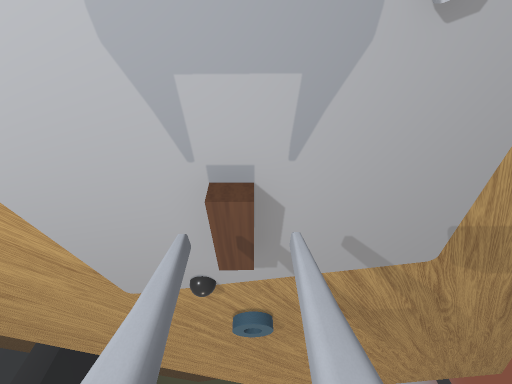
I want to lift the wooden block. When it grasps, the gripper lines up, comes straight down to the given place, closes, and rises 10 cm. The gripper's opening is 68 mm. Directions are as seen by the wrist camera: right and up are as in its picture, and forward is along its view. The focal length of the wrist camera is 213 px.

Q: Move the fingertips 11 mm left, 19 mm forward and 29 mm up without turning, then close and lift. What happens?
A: It's held firmly, and lifts cleanly.
